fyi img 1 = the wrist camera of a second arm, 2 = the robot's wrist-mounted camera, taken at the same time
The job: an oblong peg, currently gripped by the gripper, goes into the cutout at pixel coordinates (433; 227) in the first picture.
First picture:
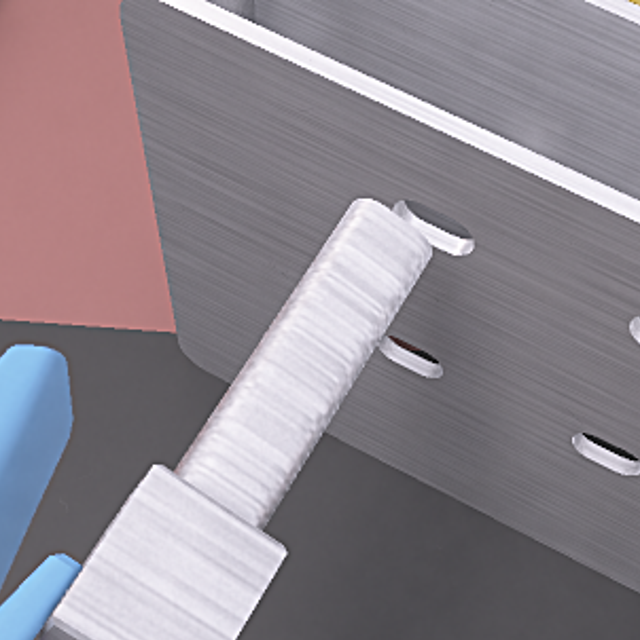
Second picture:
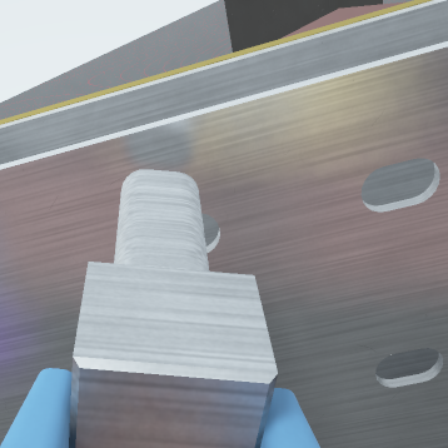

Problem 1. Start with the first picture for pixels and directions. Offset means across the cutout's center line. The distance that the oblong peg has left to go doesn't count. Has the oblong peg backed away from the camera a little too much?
No
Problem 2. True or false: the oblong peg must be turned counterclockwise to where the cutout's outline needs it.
True
